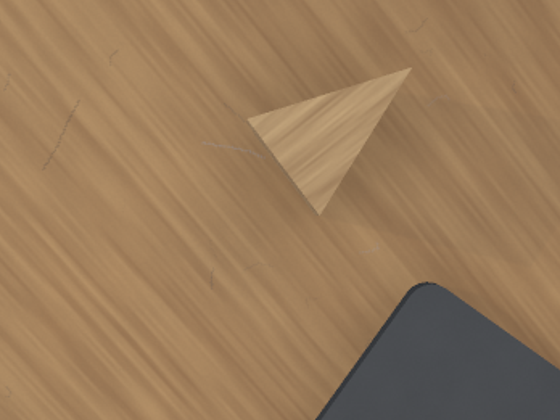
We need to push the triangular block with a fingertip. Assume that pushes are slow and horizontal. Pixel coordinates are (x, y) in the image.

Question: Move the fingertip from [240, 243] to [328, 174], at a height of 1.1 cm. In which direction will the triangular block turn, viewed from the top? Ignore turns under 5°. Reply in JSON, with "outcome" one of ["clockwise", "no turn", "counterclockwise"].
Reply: {"outcome": "counterclockwise"}
